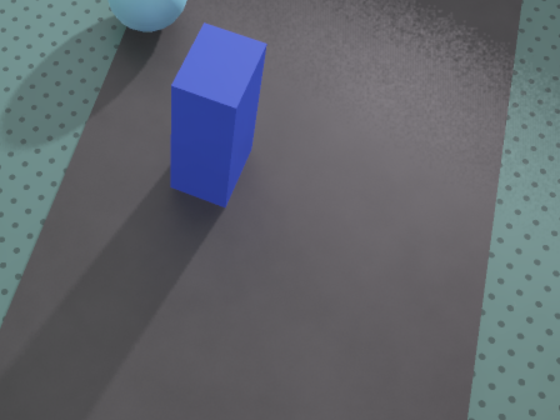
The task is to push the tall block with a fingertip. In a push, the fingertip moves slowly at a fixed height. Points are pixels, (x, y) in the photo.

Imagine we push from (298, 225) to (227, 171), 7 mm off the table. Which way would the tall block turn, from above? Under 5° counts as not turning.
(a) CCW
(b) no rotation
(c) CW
b
